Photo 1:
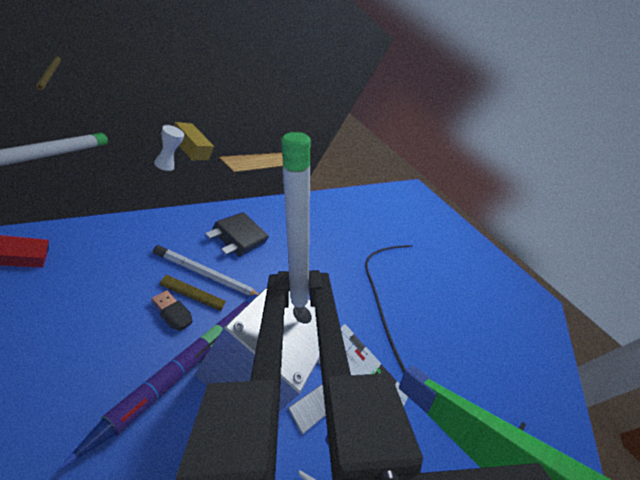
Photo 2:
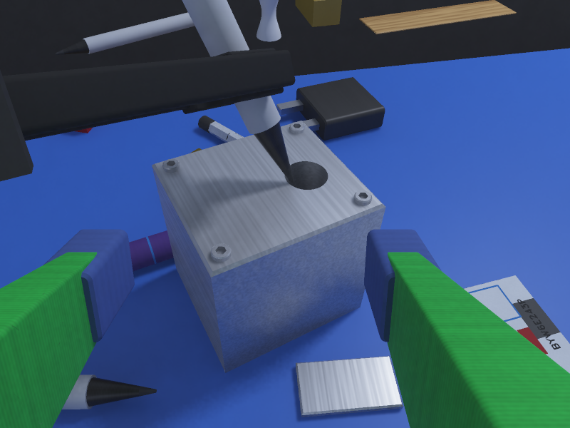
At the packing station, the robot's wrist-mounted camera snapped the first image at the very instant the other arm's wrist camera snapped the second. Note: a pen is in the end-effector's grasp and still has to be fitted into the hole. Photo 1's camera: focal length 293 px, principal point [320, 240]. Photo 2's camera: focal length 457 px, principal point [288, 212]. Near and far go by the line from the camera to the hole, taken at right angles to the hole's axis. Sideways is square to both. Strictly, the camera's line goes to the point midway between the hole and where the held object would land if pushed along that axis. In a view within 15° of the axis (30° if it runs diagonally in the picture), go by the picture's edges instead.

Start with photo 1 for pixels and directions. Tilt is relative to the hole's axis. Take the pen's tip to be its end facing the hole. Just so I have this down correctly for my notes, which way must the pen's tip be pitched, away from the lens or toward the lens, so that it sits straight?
Toward
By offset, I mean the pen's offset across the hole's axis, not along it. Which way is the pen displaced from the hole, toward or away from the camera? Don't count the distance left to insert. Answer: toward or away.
toward
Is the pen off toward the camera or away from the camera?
toward the camera
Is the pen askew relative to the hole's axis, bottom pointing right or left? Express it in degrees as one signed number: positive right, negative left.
23
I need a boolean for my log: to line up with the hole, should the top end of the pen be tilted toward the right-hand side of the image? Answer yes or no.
yes
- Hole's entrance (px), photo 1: [302, 314]
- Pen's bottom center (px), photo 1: [300, 320]
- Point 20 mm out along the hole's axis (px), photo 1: [317, 296]
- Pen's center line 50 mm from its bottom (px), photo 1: [298, 267]
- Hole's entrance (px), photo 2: [306, 175]
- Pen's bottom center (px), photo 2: [292, 181]
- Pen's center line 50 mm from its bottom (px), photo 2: [222, 37]
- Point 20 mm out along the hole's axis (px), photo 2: [309, 126]
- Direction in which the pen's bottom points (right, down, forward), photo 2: [0.40, 0.78, 0.48]
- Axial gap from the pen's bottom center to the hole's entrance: 0.4 mm
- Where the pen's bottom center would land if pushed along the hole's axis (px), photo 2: [292, 182]
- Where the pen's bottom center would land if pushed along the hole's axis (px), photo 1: [299, 321]
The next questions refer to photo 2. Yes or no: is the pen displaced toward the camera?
Yes
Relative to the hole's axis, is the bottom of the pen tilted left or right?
Right
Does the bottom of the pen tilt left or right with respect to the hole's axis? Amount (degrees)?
Right, 26 deg
